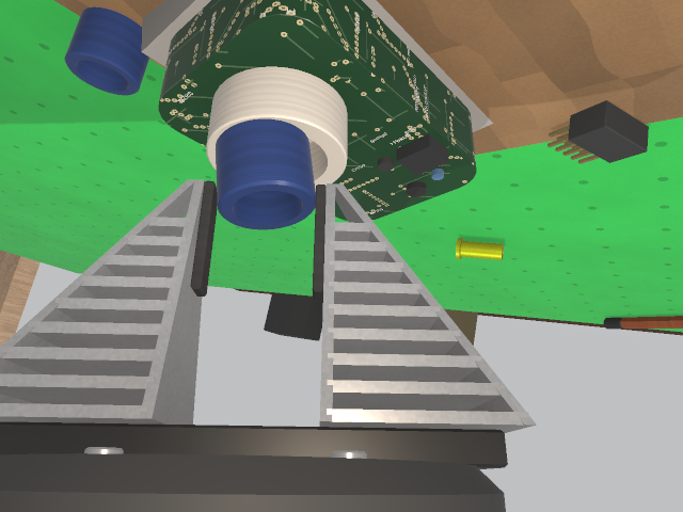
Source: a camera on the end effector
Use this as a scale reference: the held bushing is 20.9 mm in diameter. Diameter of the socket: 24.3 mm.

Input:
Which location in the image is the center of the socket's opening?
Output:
[277, 161]

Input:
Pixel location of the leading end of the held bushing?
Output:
[263, 148]

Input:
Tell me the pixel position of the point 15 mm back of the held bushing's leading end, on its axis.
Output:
[267, 207]

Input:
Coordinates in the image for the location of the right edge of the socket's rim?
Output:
[327, 166]

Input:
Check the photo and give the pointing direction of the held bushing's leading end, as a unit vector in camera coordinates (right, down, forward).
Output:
[-0.13, -0.91, 0.39]

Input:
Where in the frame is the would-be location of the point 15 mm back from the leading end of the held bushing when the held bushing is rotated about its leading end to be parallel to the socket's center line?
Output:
[258, 207]

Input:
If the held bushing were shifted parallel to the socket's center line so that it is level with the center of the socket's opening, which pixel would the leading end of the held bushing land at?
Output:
[264, 139]

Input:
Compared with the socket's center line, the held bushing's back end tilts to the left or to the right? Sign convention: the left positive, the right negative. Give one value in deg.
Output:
-8

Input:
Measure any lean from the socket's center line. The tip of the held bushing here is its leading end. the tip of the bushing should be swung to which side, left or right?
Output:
right

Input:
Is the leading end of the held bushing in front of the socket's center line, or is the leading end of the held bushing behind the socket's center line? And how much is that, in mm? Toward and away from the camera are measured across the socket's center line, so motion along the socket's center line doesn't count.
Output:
in front, 8 mm

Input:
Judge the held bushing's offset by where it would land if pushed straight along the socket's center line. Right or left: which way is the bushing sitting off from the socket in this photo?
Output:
left

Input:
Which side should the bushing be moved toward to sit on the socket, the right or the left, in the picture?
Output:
right

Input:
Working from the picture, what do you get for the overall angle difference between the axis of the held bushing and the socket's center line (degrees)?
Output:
8 degrees
